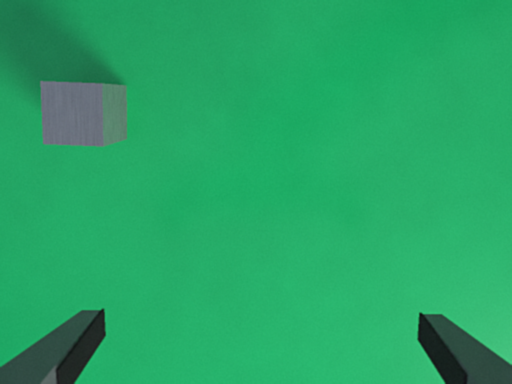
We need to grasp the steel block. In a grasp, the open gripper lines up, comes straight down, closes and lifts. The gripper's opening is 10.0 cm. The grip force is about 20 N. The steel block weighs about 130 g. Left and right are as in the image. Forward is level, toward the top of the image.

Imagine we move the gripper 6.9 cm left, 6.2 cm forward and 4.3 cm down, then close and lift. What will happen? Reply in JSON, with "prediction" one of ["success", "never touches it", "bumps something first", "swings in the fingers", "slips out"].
{"prediction": "success"}

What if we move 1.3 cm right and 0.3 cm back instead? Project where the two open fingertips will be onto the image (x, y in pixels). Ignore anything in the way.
(145, 332) and (457, 336)

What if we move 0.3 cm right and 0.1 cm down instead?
(116, 320) and (427, 324)

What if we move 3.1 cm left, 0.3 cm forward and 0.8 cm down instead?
(20, 302) and (317, 305)

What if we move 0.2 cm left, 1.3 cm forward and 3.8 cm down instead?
(128, 248) and (384, 251)
